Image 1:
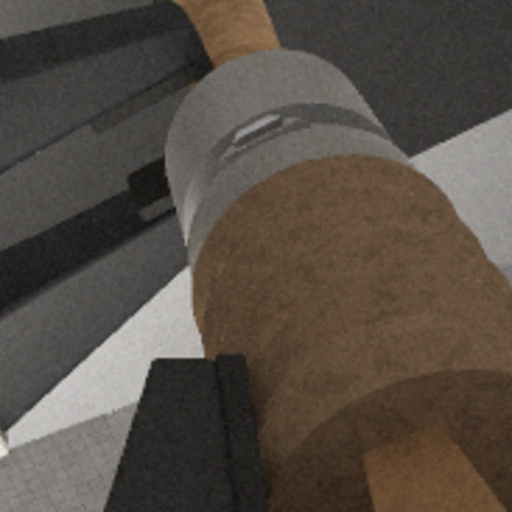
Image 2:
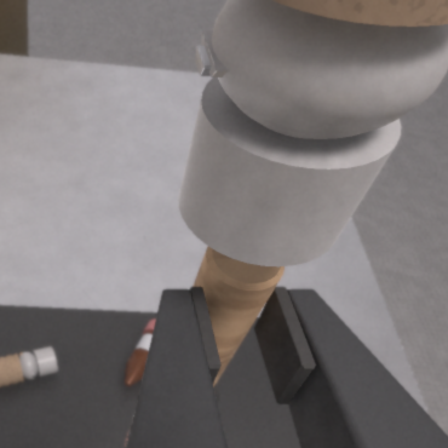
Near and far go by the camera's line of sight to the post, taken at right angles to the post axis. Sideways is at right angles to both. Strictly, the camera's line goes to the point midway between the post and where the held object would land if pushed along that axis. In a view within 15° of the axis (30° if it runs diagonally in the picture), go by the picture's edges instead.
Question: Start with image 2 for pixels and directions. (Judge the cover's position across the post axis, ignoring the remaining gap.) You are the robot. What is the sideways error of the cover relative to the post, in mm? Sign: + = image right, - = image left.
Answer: -1.7 mm
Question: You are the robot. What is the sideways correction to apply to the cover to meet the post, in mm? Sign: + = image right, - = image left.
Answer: +1.7 mm
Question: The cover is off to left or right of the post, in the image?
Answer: Left
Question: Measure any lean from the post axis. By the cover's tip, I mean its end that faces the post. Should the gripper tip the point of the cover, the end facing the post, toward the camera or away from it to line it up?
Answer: Away from it
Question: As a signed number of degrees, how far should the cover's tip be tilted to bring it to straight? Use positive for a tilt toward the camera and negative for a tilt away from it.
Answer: -3°
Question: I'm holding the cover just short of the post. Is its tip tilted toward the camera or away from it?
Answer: Toward the camera.
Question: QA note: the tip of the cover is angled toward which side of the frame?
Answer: Right
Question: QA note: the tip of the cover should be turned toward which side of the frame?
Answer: Left
